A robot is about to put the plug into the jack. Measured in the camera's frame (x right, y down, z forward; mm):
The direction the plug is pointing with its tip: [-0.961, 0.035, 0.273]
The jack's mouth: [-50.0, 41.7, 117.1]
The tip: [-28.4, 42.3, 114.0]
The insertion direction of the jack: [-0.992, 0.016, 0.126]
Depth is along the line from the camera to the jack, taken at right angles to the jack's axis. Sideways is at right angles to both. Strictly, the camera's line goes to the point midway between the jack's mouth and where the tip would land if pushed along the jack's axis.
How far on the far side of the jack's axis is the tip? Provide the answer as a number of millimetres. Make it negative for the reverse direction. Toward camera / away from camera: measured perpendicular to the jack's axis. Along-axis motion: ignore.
0.0
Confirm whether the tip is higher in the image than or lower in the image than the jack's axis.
lower
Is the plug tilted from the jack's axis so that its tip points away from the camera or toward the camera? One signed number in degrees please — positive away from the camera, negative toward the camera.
8
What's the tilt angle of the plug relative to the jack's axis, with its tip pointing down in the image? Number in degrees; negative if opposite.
-2
